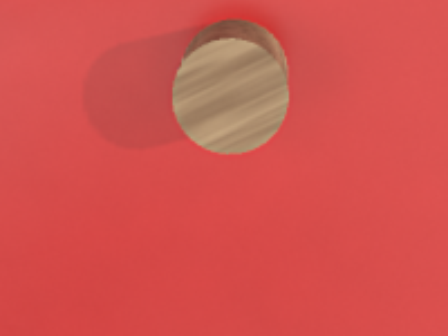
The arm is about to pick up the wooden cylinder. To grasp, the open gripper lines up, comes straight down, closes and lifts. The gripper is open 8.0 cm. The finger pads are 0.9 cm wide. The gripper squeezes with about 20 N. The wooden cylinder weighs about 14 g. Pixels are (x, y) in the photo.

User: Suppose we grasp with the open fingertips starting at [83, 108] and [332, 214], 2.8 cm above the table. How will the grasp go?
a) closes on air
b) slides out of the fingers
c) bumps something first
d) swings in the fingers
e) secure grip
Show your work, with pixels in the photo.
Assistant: Way in: clear.
Between the pads: nothing. They close 0.3 cm short of it.
Answer: a
